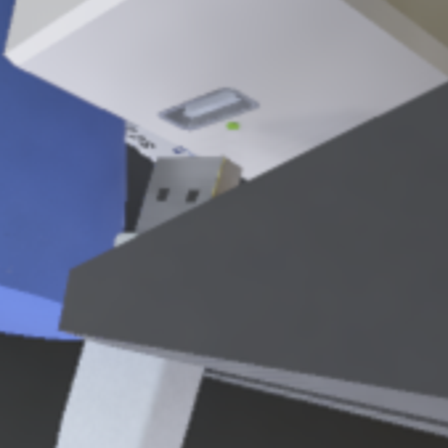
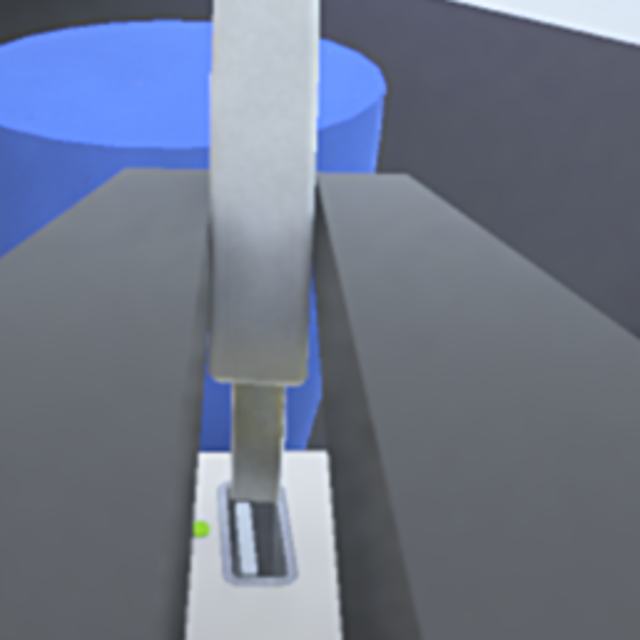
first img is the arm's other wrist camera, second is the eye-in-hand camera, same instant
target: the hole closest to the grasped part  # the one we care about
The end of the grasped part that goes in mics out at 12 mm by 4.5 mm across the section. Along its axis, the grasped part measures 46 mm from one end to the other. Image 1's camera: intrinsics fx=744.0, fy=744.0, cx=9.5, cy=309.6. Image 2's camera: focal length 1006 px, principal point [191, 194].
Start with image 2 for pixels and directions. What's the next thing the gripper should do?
Tilt the grasped part's tail end 9° toward the camera, pivoting on its tip. Roll it 8° counterclockwise, as seen from its tail end. Then guide it straight in.
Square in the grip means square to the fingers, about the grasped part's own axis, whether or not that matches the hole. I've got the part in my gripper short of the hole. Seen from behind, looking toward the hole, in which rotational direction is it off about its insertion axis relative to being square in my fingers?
Clockwise
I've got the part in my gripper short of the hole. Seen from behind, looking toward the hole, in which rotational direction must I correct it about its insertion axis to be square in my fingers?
Counter-clockwise
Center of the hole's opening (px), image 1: [206, 110]
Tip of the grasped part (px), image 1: [199, 161]
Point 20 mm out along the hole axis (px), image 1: [183, 246]
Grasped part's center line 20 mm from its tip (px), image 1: [158, 300]
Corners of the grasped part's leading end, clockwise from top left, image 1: [156, 155], [224, 154], [244, 167], [176, 167]
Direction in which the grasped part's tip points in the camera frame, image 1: [0.28, -0.96, 0.02]
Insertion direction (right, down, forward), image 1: [0.20, -0.97, 0.16]
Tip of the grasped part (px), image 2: [258, 468]
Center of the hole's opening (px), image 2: [255, 529]
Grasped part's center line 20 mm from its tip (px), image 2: [263, 267]
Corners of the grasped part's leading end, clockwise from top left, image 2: [239, 436], [284, 439], [280, 504], [229, 500]
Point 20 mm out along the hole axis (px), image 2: [261, 355]
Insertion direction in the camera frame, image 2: [0.00, 0.92, 0.40]
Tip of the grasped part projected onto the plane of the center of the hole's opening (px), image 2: [256, 532]
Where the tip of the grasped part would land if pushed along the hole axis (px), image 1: [207, 109]
